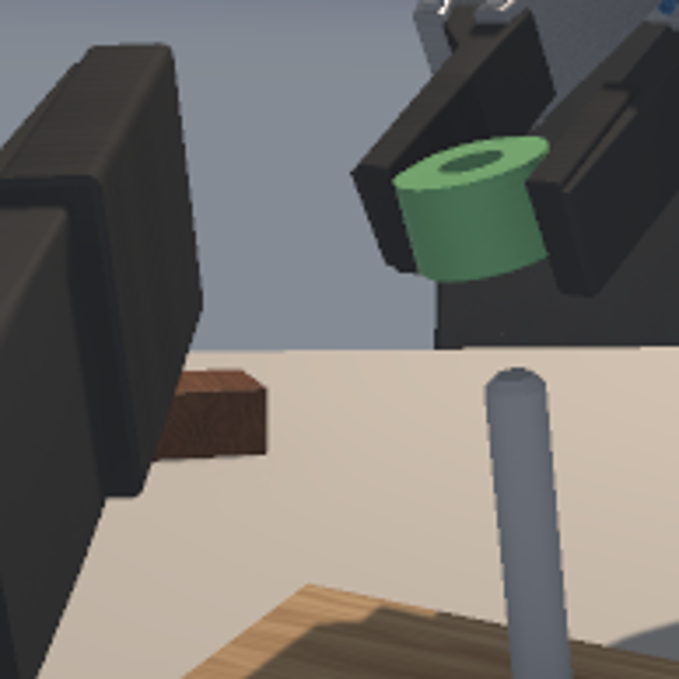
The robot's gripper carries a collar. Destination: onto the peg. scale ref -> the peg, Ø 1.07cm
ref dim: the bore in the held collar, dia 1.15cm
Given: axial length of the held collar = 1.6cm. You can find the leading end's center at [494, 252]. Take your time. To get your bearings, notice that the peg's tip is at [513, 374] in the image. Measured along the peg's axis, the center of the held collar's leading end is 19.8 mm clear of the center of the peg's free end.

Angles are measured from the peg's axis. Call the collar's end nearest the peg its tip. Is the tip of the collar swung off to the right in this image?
Yes.

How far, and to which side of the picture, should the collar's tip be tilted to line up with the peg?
8.8° to the left

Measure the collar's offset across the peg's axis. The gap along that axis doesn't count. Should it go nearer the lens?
Yes

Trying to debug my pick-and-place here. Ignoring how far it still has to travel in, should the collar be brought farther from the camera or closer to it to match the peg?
Closer
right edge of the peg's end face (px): [533, 373]
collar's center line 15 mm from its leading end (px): [472, 170]
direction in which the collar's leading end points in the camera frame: [0.24, 0.93, 0.28]
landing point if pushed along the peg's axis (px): [504, 360]
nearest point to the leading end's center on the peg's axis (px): [503, 264]
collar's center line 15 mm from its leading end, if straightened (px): [485, 167]
